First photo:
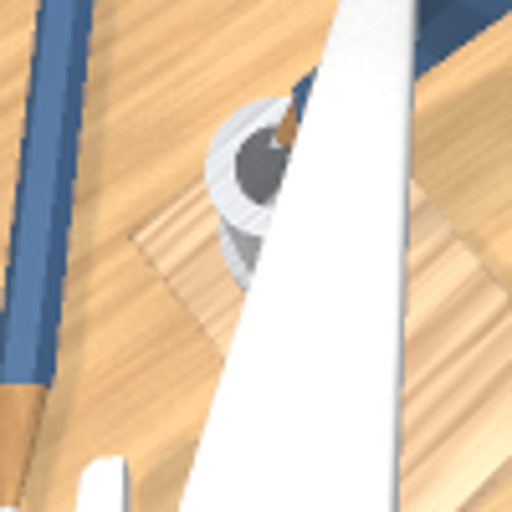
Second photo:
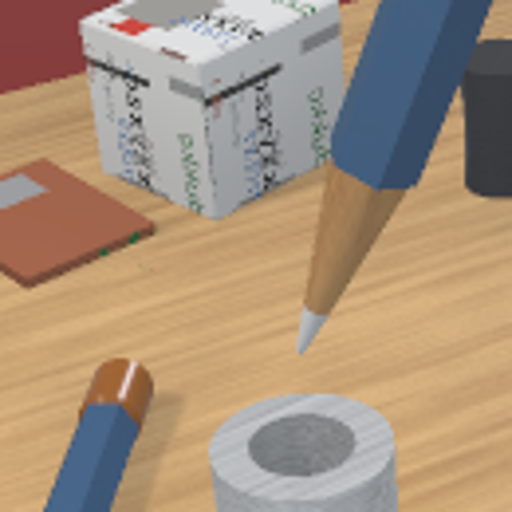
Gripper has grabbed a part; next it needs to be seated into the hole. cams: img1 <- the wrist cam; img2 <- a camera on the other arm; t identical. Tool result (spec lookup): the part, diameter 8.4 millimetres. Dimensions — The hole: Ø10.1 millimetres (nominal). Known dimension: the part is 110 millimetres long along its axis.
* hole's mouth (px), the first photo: (275, 165)
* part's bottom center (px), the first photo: (273, 145)
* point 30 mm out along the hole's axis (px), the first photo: (251, 97)
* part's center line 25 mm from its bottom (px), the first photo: (341, 91)
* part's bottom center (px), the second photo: (300, 351)
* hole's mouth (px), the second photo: (301, 444)
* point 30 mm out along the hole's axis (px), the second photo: (275, 147)
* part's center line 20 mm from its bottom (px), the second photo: (373, 162)
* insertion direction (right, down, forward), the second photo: [0.04, 0.77, 0.64]
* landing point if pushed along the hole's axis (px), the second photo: (308, 445)
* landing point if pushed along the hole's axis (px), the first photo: (280, 166)
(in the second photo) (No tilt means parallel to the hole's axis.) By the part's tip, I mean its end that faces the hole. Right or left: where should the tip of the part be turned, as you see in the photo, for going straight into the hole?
right
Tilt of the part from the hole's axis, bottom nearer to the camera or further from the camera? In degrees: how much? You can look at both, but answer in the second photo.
5 degrees further
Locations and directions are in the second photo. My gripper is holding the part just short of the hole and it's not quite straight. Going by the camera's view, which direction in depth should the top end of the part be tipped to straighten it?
Away from the camera
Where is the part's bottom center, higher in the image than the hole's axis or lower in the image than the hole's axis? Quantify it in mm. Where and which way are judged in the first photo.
0.1 mm lower
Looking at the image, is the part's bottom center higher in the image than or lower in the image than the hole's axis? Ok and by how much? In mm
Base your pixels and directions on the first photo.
0.1 mm lower
